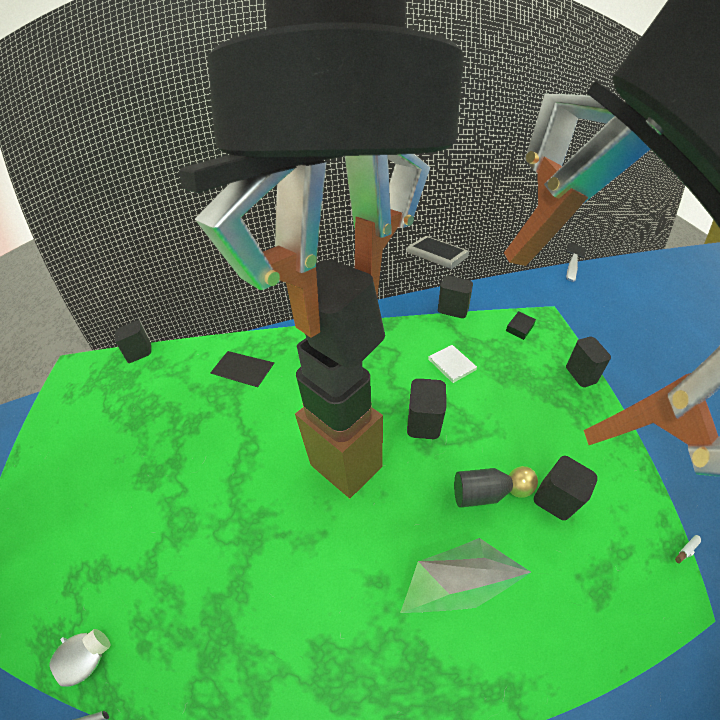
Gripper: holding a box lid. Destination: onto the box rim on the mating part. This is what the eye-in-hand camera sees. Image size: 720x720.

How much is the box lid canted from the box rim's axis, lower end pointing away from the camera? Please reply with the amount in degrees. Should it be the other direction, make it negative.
4

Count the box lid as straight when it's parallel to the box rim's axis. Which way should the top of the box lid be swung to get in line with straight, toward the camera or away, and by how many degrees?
Away from the camera, 4°

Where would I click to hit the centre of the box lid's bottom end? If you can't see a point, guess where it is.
[346, 338]

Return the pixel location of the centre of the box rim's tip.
[328, 346]

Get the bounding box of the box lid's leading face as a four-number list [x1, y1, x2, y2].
[304, 309, 390, 372]

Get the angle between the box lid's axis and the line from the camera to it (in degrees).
45 degrees

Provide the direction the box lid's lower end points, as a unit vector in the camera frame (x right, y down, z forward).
[0.20, 0.63, 0.75]

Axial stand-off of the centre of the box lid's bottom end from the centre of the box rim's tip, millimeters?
5 mm

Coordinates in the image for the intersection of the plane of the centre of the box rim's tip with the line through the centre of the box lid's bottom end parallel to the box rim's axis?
[346, 346]

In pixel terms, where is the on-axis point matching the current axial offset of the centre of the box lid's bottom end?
[327, 338]

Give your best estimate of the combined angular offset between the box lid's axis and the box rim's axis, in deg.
11 degrees
